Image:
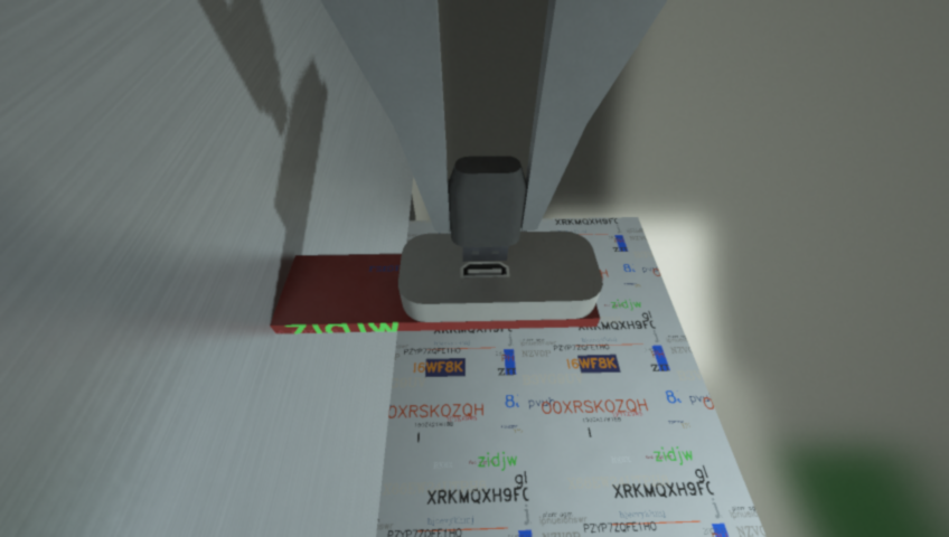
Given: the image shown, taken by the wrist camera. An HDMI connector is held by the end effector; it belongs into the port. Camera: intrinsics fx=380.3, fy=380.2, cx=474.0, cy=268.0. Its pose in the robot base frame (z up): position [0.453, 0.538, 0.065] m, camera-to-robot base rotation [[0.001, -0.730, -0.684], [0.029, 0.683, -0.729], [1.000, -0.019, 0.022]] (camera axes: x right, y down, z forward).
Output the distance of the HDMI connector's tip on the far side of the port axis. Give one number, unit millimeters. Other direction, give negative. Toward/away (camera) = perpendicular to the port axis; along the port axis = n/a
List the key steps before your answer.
Tip at (484, 256), port at (484, 269)
Gap along the axis ≈ 6.8 mm
Pushed straight in, it lands at (484, 269)
Its miss has a component of 0.3 px towards the camera
Scale that way ≈ 2.3 px/mm
Offset = 0.3 / 2.3 = 0.1 mm
Answer: -0.1
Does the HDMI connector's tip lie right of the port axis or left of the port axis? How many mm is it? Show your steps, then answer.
Tip at (484, 256), port at (484, 269)
Gap along the axis ≈ 6.8 mm
Pushed straight in, it lands at (484, 269)
Its miss has a component of 0.6 px left
Scale that way ≈ 2.98 px/mm
Offset = 0.6 / 2.98 = 0.2 mm
Answer: left, 0.2 mm
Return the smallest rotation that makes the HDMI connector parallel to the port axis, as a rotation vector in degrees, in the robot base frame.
[0, 0, 0]
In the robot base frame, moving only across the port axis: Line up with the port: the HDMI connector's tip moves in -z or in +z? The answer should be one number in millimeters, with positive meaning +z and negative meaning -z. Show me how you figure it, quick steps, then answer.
Move right ≈ 0.2 mm, along [-0.01, 0.08, 1.00]
Move away from the camera ≈ 0.1 mm, along [0.12, -0.99, 0.08]
z: 0.2 × 1.0 + 0.1 × 0.08 = 0.2 mm
Answer: 0.2
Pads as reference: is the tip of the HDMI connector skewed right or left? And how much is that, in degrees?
0 degrees
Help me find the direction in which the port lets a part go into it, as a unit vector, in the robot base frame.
[-0.99, -0.12, 0.00]
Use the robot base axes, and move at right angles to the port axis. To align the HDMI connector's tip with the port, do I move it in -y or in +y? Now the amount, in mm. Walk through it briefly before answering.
Move right ≈ 0.2 mm, along [-0.01, 0.08, 1.00]
Move away from the camera ≈ 0.1 mm, along [0.12, -0.99, 0.08]
y: 0.2 × 0.08 + 0.1 × -0.99 = -0.1 mm
Answer: -y, 0.1 mm
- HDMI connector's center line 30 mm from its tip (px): (487, 180)
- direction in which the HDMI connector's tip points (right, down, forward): [0.00, 0.64, 0.77]
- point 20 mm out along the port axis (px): (486, 226)
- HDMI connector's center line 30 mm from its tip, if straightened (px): (487, 180)
